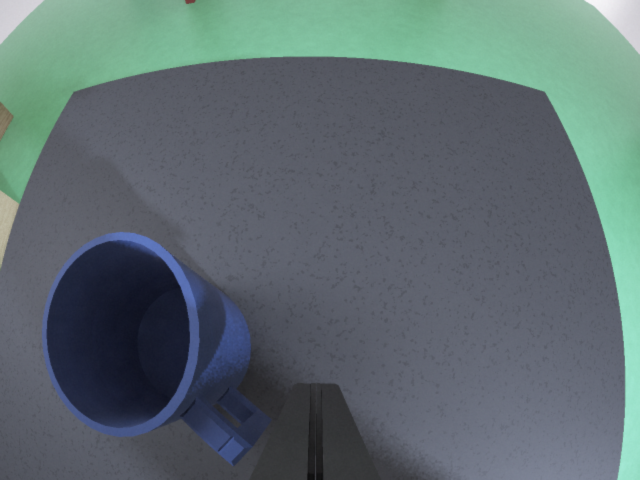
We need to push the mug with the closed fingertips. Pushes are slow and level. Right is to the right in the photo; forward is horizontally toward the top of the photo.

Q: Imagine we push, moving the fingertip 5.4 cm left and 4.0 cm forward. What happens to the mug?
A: It slides, and turns counterclockwise by about 25° (seen from above).

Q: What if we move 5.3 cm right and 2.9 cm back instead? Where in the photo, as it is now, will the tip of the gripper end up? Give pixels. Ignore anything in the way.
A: [454, 446]

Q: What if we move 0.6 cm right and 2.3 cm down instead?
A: [329, 381]
